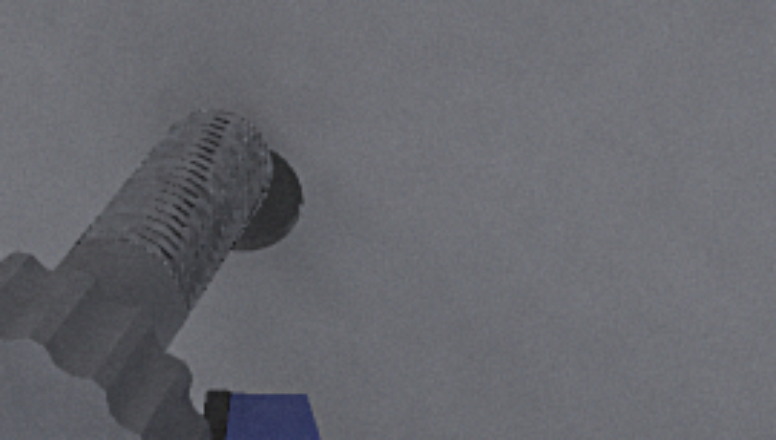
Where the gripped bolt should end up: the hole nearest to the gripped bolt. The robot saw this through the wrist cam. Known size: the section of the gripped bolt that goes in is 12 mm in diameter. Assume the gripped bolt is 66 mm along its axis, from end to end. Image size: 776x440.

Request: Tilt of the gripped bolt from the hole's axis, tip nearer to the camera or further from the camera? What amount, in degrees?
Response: further, 4 deg
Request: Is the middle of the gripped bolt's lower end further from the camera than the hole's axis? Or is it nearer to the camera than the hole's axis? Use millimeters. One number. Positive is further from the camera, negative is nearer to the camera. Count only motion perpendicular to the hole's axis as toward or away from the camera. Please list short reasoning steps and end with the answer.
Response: Tip at (217, 162), hole at (240, 197)
Gap along the axis ≈ 2.1 mm
Pushed straight in, it lands at (219, 153)
Its miss has a component of 39.3 px nearer to the camera
Scale that way ≈ 8.58 px/mm
Offset = 39.3 / 8.58 = 4.6 mm
Final answer: -4.6
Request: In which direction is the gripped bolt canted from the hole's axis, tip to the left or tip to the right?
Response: right
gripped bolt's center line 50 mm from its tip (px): (49, 393)
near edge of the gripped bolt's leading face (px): (228, 110)
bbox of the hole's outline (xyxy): [178, 141, 302, 251]
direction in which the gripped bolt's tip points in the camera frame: [0.21, -0.43, 0.88]
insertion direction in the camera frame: [0.05, -0.53, 0.84]
